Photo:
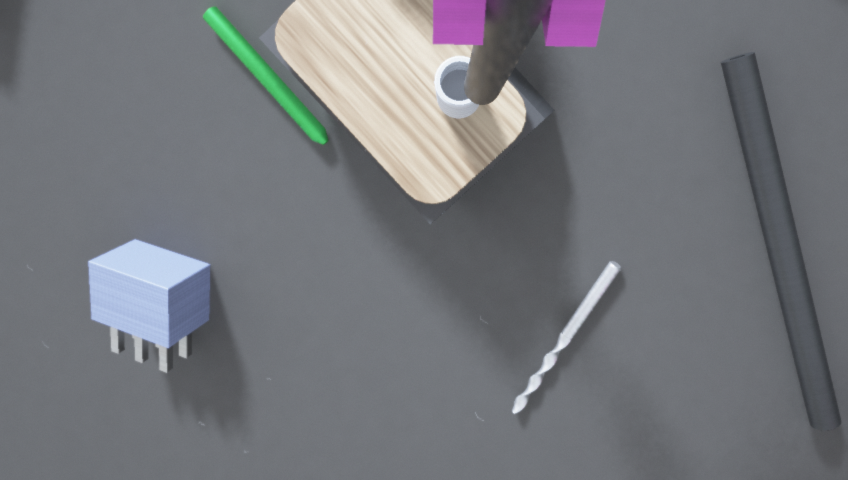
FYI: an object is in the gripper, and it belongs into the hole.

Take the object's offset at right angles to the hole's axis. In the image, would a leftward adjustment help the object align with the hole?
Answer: Yes
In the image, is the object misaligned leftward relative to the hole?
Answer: No
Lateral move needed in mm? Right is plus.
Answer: -5 mm
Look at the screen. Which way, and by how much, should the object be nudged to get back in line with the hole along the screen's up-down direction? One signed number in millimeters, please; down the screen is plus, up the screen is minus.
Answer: -3 mm
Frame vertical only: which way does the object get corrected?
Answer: Toward the top
